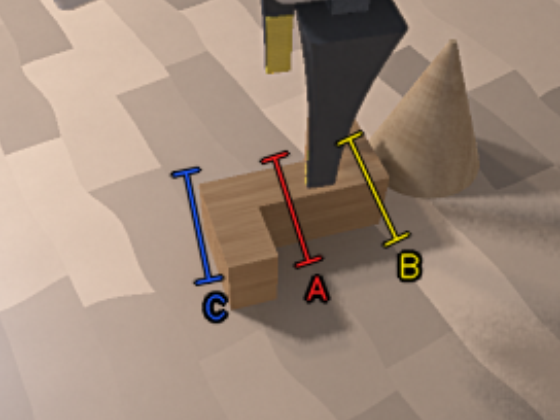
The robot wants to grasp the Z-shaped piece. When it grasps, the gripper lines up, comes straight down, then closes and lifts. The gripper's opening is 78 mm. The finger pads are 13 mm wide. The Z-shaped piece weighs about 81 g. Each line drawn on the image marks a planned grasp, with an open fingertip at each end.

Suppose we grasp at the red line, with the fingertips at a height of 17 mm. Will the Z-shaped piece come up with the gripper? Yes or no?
Yes
